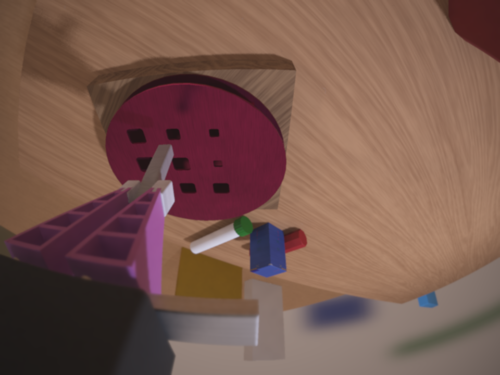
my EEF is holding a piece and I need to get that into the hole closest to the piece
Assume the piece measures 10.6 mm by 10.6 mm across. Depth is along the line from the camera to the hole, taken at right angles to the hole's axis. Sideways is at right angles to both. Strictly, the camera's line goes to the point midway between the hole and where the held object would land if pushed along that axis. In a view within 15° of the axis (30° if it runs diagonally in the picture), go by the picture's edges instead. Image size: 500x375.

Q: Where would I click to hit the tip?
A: [166, 150]
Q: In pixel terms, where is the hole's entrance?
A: [173, 134]
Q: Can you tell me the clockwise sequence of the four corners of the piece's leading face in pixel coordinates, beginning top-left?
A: [157, 144], [171, 144], [174, 156], [160, 156]
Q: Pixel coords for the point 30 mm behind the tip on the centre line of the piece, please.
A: [154, 176]
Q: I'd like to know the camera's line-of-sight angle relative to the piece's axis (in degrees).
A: 37 degrees
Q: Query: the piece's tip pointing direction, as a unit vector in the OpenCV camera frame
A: [-0.03, -0.66, 0.75]
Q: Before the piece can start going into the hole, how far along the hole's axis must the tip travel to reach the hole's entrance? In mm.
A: 30.1 mm
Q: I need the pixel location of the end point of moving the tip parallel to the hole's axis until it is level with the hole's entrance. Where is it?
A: [175, 126]
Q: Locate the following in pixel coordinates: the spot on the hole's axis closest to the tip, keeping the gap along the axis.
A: [164, 158]
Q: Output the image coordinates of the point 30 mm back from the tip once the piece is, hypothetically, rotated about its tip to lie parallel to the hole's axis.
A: [155, 180]
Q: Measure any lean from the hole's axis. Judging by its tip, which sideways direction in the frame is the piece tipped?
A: Right
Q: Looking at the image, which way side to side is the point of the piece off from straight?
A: Right
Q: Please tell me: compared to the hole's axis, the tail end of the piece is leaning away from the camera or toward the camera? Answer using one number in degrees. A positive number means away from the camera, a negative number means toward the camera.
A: -7
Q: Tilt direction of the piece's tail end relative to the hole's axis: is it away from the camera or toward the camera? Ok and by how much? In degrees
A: toward, 7 degrees
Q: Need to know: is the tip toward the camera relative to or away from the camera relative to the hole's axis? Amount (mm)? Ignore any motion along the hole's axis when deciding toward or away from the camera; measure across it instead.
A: toward, 8.4 mm
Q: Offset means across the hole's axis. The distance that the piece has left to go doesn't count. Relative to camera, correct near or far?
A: Far
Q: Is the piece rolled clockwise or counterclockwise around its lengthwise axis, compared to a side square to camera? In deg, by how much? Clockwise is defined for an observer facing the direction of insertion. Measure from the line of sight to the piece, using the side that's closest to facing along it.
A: counterclockwise, 32 degrees
